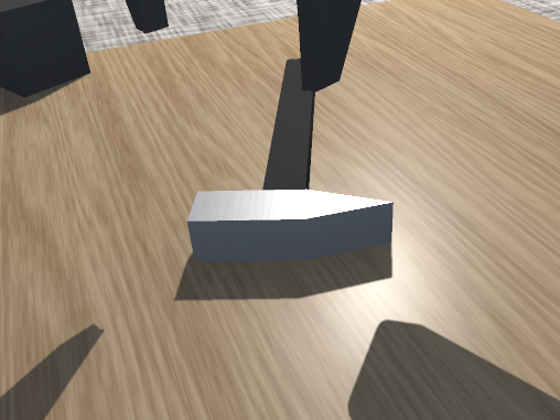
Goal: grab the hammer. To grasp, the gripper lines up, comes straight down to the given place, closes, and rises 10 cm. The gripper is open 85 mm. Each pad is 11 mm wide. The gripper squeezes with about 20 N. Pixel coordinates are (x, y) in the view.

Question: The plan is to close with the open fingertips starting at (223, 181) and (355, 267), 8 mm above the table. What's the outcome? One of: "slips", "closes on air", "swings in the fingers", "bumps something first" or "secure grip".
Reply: secure grip
